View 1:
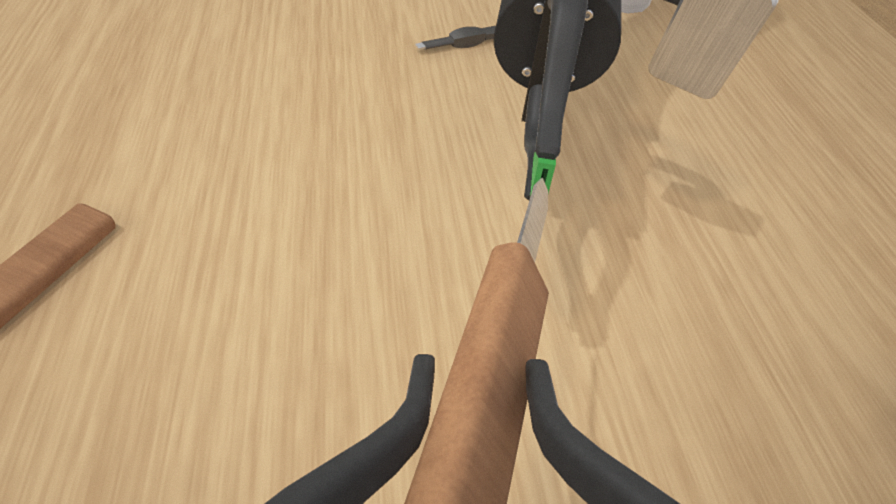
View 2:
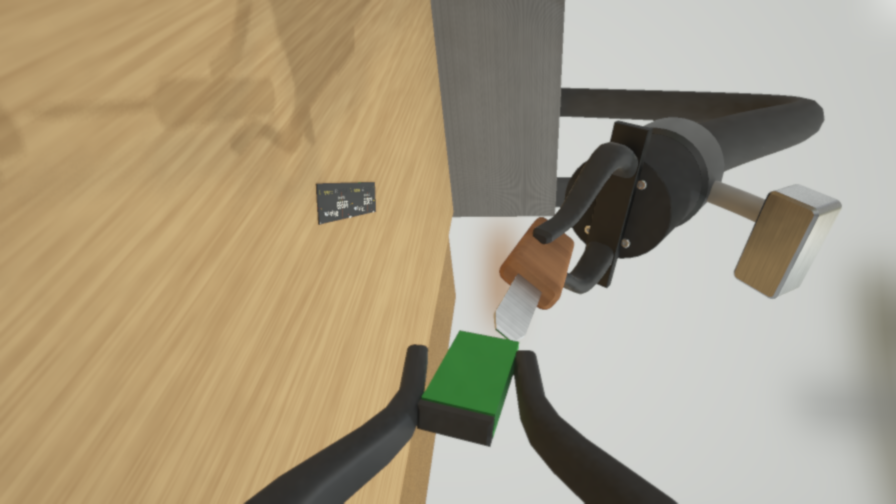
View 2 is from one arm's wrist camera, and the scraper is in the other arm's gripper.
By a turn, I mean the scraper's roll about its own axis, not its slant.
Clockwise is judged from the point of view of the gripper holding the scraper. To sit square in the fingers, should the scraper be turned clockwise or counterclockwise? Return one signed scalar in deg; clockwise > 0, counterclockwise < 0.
28
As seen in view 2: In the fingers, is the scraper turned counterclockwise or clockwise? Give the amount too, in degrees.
28 deg clockwise
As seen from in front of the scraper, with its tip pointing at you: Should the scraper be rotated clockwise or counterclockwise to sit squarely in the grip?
Counterclockwise
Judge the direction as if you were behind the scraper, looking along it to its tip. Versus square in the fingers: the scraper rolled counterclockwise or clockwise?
Counterclockwise
